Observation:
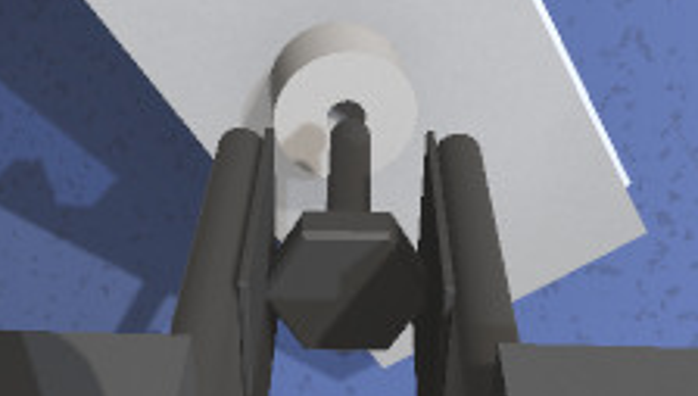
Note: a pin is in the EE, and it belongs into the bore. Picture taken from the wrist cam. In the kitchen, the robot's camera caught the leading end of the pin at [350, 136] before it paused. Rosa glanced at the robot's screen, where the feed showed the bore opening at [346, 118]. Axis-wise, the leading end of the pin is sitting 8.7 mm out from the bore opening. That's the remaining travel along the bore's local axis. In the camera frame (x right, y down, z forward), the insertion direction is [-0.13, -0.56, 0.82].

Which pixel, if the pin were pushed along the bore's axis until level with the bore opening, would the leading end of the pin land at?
[340, 99]

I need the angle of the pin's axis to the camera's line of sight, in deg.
28.8

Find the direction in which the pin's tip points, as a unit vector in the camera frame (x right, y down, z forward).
[0.01, -0.54, 0.84]

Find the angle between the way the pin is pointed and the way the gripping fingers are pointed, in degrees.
0.0

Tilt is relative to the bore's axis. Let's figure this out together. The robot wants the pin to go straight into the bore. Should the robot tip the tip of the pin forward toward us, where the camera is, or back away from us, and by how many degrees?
Forward toward us, 3.2 degrees.

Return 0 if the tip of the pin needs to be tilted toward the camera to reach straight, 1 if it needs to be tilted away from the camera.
0

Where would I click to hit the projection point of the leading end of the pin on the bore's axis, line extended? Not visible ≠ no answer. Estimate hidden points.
[356, 155]

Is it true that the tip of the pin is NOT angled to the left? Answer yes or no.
yes

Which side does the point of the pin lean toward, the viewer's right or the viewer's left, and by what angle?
The viewer's right, 7.8°

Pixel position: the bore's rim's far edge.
[350, 134]

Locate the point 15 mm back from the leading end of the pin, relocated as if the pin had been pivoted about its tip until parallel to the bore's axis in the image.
[370, 212]

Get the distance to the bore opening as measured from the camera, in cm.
11.6 cm

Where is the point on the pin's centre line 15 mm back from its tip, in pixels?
[348, 209]

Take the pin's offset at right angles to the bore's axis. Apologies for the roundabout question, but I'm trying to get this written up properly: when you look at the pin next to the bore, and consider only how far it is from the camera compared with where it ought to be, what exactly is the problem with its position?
It's too close to the camera

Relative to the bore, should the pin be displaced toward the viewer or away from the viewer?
Away from the viewer

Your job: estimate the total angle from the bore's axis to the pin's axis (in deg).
8.4
